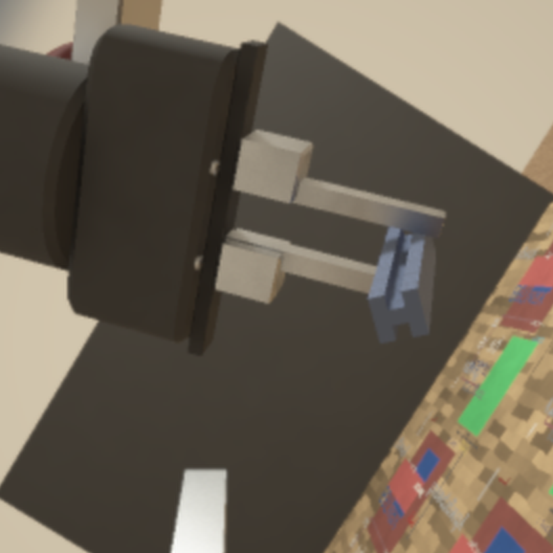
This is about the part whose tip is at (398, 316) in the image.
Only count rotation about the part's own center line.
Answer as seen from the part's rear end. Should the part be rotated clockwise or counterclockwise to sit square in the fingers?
counterclockwise
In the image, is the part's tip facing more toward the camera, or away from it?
toward
